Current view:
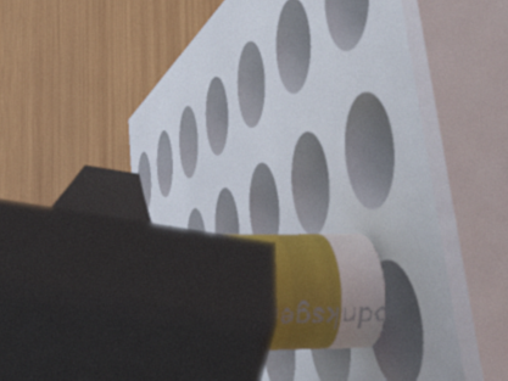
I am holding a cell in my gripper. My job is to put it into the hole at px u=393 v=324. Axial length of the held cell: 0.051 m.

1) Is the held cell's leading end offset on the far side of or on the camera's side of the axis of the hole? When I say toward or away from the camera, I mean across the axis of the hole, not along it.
Far side

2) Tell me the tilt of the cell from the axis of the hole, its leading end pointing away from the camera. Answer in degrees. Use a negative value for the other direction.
-0.8

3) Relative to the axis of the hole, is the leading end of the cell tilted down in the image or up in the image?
Down

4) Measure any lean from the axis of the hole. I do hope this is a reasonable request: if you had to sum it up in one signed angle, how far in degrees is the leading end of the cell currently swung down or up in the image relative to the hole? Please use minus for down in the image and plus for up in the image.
-2.1°
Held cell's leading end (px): (364, 289)
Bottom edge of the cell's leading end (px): (369, 347)
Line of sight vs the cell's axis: 66.7°
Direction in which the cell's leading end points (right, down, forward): [0.97, 0.06, 0.23]

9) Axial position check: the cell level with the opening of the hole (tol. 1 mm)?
Yes
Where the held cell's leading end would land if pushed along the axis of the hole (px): (367, 289)
